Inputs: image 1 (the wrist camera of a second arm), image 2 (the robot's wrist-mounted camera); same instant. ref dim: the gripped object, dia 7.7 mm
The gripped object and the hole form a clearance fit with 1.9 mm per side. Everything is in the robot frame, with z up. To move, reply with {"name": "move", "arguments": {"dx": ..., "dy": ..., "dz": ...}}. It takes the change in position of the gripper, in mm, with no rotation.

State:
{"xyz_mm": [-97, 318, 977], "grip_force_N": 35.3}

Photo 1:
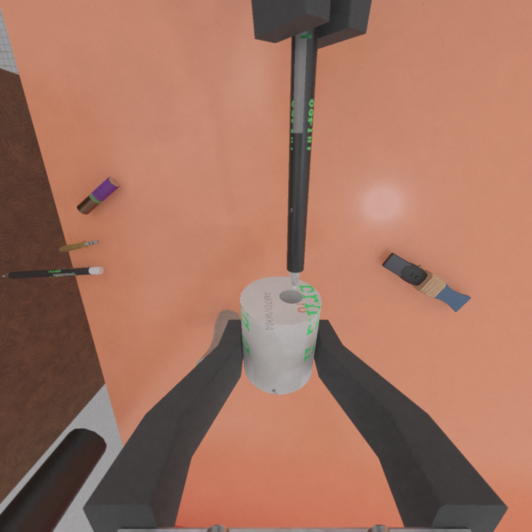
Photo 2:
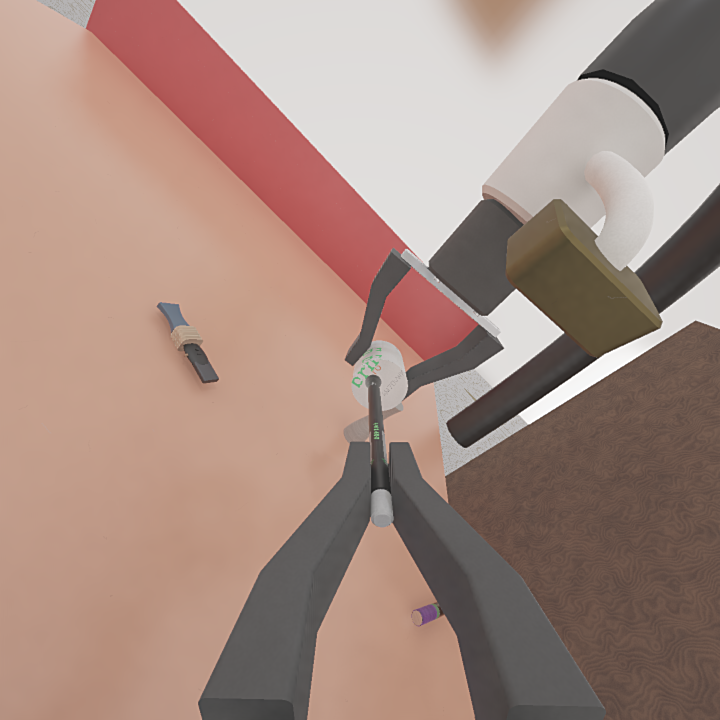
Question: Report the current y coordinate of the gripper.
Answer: 318

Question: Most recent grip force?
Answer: 35.3 N

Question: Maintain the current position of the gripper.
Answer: {"name": "move", "arguments": {"dx": 0, "dy": 0, "dz": 0}}
